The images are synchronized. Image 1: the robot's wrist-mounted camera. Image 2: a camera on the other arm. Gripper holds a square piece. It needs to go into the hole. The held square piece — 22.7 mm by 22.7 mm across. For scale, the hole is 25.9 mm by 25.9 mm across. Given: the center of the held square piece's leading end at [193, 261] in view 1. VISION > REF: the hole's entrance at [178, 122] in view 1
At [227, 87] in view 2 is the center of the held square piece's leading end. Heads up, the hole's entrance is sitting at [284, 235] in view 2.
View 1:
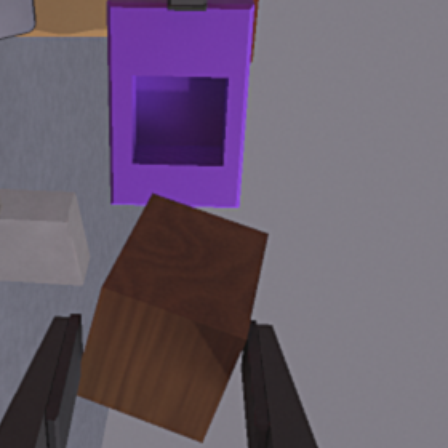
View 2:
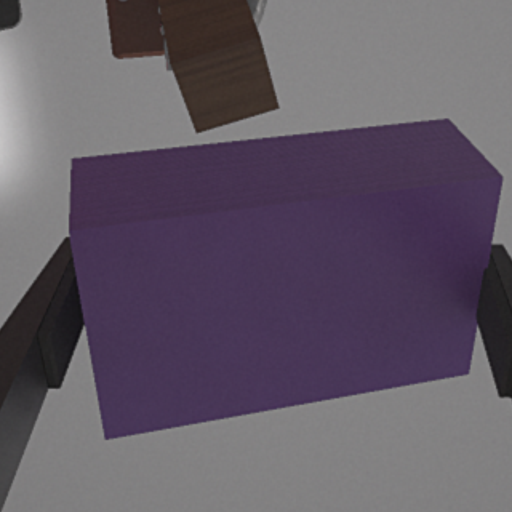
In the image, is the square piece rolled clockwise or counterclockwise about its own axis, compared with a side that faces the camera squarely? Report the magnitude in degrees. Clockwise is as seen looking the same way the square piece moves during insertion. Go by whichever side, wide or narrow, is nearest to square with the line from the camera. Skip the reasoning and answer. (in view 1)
1° counterclockwise
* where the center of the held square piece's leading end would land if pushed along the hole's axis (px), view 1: [193, 128]
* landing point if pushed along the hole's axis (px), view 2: [293, 253]
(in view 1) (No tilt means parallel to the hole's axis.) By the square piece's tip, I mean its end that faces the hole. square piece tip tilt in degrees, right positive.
11
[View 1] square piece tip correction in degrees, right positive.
-11
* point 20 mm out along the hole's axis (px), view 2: [260, 175]
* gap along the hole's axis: 70.5 mm
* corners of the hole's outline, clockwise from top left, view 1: [131, 75], [228, 77], [223, 166], [132, 164]
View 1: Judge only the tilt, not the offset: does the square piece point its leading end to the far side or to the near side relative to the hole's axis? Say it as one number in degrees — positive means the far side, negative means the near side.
0
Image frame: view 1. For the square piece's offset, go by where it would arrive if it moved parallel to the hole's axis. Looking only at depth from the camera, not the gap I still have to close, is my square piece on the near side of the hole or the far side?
It's on the far side.
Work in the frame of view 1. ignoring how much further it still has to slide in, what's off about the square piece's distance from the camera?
it's too far
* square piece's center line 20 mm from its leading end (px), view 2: [215, 45]
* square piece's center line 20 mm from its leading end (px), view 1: [171, 322]
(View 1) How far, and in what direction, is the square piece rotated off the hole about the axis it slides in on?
14 degrees clockwise
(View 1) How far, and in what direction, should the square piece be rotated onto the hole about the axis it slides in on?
14 degrees counterclockwise
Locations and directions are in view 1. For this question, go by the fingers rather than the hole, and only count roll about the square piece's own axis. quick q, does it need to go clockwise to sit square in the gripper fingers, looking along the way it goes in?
no
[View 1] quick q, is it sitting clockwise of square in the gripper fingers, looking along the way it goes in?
yes
